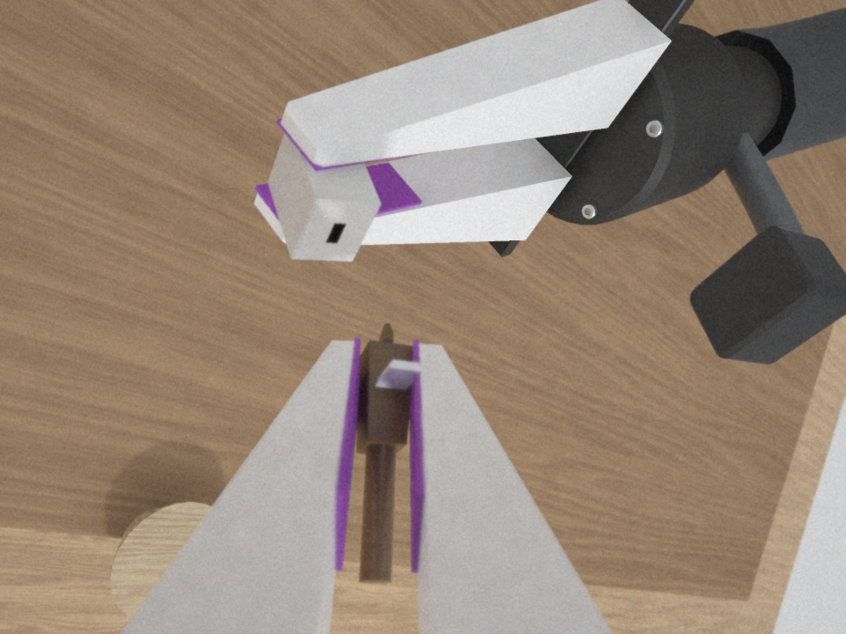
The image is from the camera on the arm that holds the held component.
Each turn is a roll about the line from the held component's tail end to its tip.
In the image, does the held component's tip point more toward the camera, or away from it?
away
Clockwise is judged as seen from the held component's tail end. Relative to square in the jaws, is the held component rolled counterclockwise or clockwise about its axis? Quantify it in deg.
14° clockwise
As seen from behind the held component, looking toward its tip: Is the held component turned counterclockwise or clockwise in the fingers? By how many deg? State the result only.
14° clockwise
